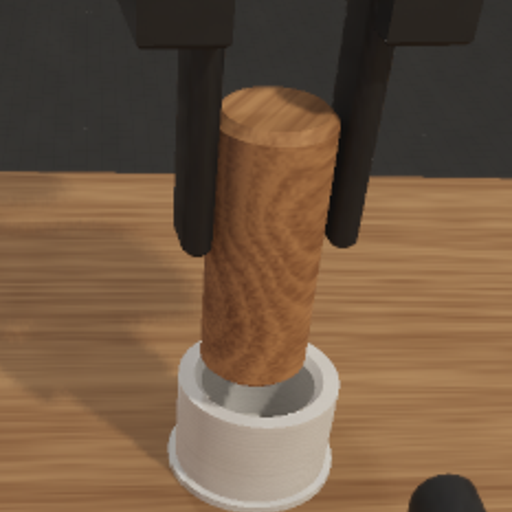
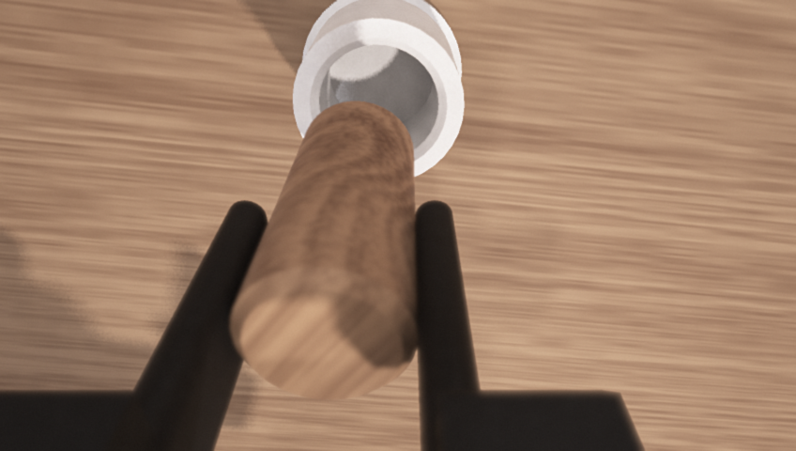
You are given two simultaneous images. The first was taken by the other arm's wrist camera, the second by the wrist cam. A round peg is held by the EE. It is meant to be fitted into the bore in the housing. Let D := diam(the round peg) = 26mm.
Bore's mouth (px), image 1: (259, 375)
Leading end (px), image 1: (252, 359)
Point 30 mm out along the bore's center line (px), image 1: (271, 273)
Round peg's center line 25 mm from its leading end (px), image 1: (261, 268)
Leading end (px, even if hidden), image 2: (359, 150)
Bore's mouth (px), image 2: (378, 109)
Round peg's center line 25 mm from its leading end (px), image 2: (348, 207)
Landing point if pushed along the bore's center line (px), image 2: (362, 132)
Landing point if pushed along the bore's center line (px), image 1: (248, 391)
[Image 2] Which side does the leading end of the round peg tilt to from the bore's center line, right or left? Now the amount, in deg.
1° right
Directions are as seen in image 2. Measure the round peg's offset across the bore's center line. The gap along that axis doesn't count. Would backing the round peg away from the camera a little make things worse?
Yes
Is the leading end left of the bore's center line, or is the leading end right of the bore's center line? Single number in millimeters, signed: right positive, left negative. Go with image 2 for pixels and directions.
-3.3
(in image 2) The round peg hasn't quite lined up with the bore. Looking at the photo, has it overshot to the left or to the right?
It has overshot to the left.
